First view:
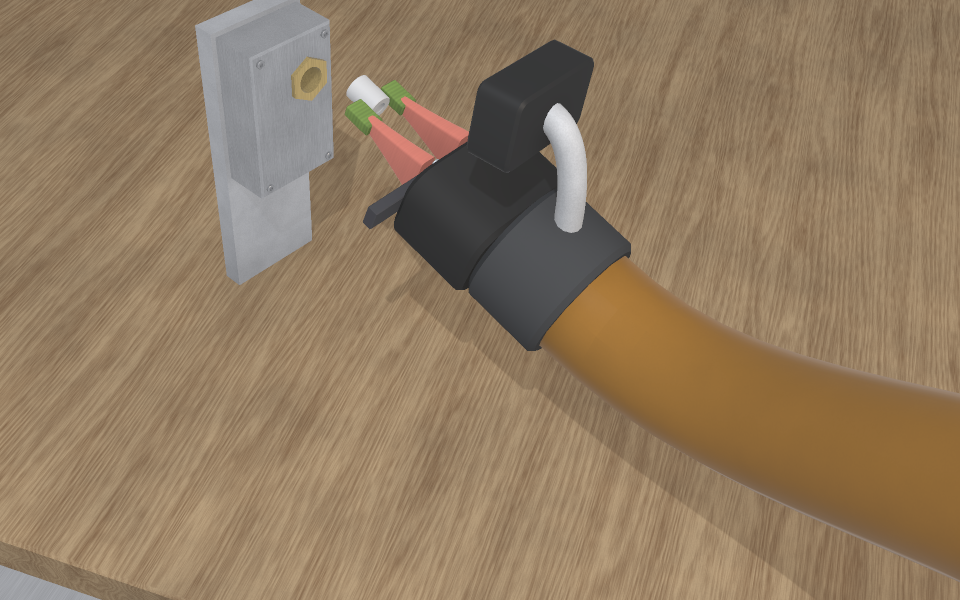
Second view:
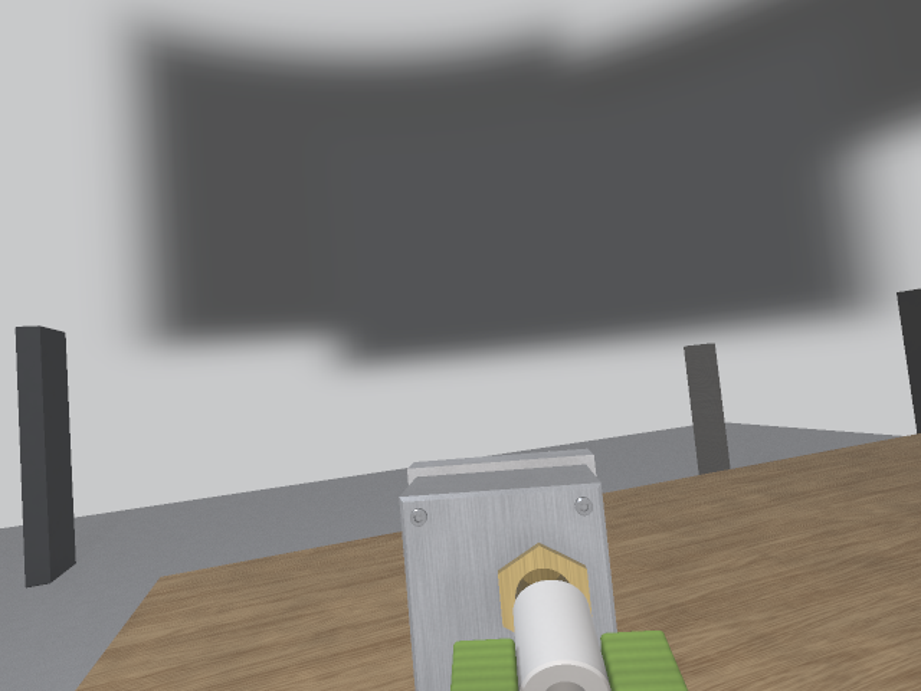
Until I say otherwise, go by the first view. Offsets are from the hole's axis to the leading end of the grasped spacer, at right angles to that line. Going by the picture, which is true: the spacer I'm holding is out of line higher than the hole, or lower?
higher

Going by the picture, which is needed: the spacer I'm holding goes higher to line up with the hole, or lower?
lower

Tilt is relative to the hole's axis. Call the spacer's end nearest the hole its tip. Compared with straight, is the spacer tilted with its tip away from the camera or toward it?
It's tilted with its tip toward the camera.

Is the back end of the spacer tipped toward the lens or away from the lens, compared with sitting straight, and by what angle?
Away from the lens, 14°

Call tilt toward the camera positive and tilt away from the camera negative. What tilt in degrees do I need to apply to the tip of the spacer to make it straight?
-14°

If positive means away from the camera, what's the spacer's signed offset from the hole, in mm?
-9.3 mm

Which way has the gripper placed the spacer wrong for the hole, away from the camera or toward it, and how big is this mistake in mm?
Toward the camera, 9.3 mm.

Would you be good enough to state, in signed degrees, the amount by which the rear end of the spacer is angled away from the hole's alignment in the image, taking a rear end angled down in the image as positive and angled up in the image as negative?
+13°

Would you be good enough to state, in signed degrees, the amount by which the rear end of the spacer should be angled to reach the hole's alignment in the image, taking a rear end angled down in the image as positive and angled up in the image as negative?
-13°

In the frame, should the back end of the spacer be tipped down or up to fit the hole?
up
